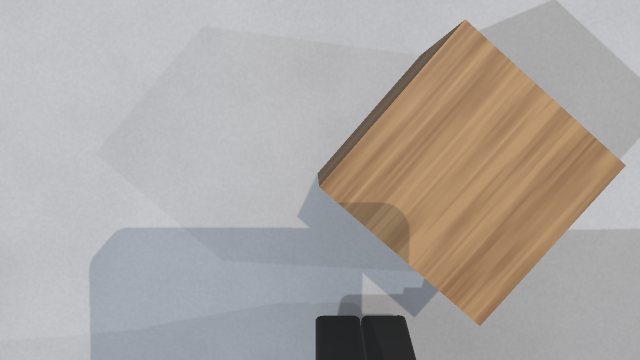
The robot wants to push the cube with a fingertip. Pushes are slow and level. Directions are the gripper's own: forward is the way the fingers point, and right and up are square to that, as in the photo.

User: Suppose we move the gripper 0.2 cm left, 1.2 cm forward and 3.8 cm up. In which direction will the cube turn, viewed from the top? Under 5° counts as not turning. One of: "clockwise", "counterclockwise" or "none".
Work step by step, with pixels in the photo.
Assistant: The push goes from [359, 335] to [350, 153].
In the photo, it goes mostly up.
The center of mass is at [445, 170]. Projected to the push's height, it's at [431, 166].
The push's line passes left of the center of mass.
Pushing up, left of the center of mass, turns it clockwise.
Answer: clockwise
